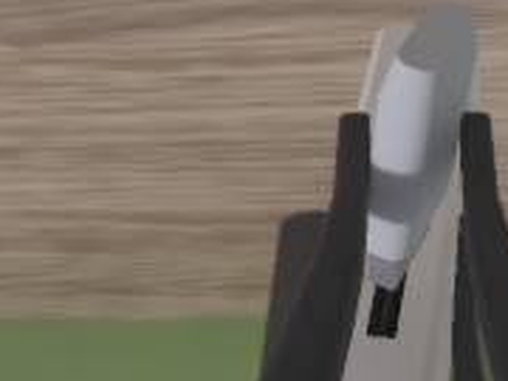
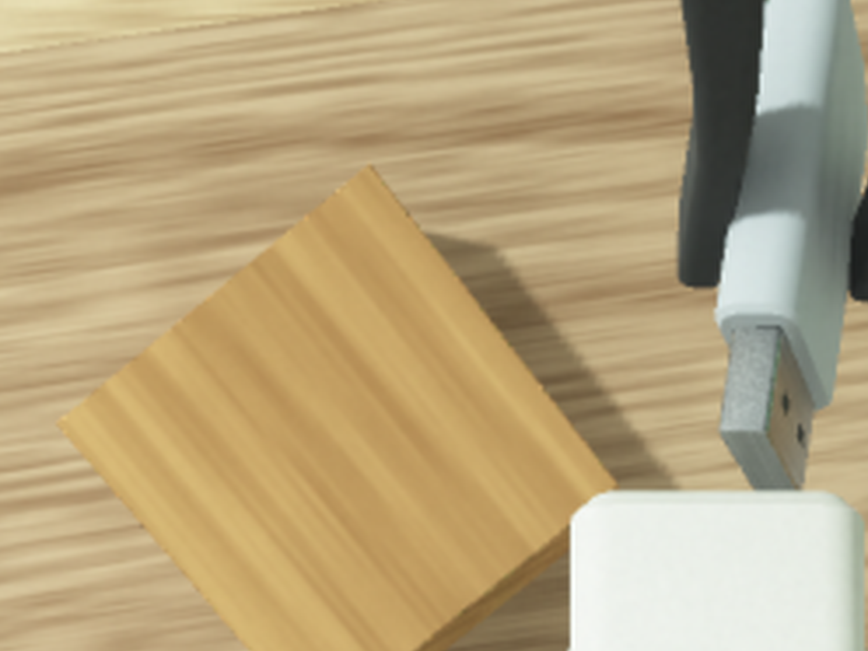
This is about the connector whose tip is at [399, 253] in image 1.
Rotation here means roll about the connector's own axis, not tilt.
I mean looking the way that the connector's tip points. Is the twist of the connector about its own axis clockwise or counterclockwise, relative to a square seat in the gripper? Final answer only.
clockwise
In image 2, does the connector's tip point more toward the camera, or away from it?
toward
